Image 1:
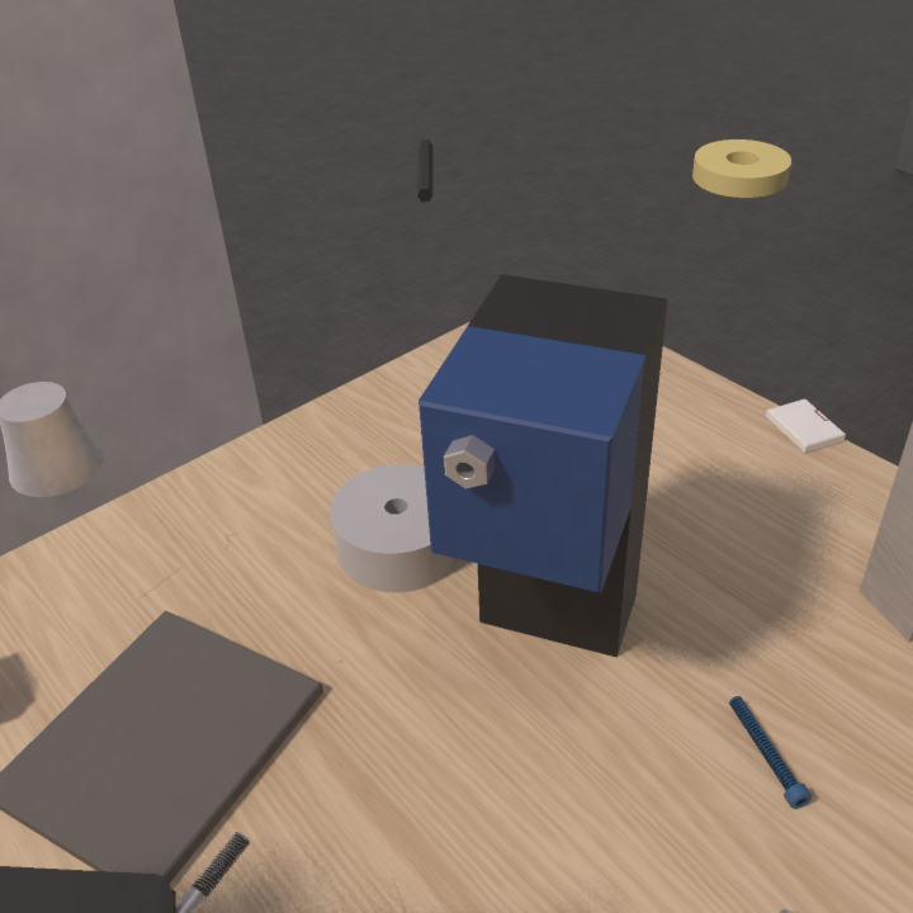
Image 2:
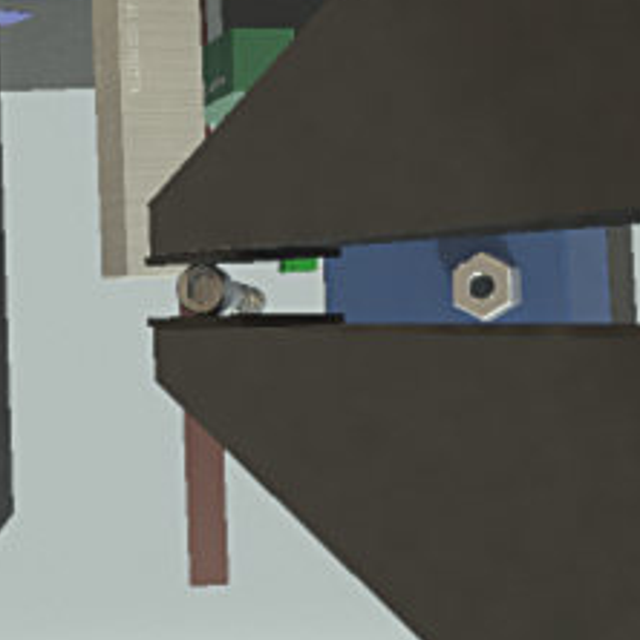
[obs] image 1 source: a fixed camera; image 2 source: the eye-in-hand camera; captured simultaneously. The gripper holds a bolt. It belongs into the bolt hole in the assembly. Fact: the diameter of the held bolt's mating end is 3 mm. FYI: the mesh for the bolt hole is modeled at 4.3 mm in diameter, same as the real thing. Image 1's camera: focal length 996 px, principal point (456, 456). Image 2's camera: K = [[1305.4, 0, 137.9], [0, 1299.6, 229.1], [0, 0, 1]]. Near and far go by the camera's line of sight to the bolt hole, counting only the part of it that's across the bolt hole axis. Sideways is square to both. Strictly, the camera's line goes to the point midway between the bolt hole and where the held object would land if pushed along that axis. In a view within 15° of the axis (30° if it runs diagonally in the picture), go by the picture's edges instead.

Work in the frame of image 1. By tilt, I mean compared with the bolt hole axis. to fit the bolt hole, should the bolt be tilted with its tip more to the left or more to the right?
left
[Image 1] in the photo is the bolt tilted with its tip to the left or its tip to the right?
right
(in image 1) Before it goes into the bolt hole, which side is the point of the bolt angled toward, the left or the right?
It's angled toward the right.
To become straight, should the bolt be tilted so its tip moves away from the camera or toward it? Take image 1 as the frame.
It should be tilted so its tip moves away from the camera.
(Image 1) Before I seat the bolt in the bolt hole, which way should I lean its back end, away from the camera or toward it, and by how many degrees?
Toward the camera, by 9.1 degrees.
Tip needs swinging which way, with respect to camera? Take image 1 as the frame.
Away from the camera.
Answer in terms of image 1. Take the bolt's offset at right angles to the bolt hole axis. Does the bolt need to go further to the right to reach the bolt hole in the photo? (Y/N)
Y
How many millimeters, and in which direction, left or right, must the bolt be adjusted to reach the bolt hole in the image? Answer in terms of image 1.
2.5 mm, right
